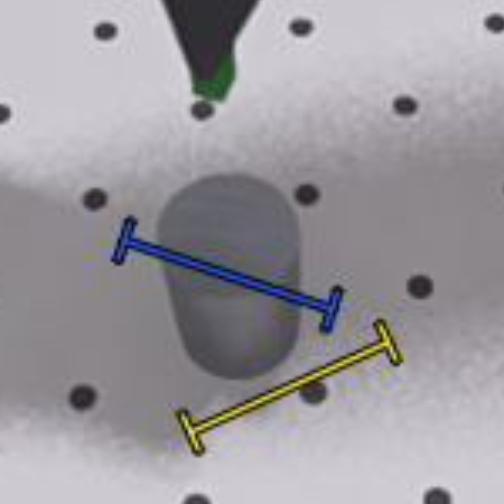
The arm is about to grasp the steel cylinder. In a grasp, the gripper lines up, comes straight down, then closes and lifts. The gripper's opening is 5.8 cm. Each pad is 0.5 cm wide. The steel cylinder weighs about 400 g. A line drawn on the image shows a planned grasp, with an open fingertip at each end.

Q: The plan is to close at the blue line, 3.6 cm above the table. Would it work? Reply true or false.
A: true
